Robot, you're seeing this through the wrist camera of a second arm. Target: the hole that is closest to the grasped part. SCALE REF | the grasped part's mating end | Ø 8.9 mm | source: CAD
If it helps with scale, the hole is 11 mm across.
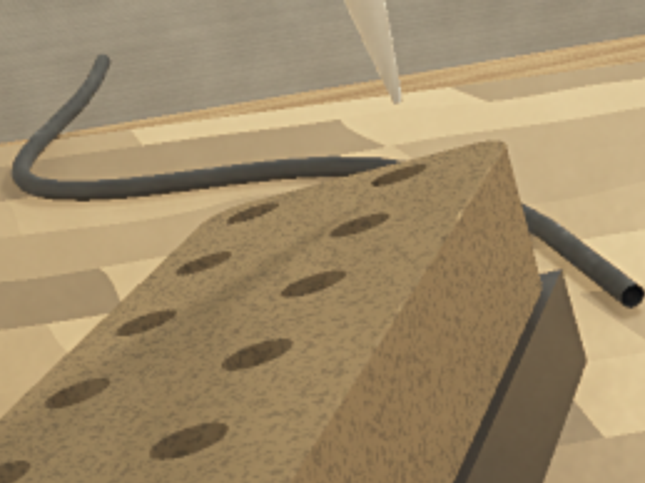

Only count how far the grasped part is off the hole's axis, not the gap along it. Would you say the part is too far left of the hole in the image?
No
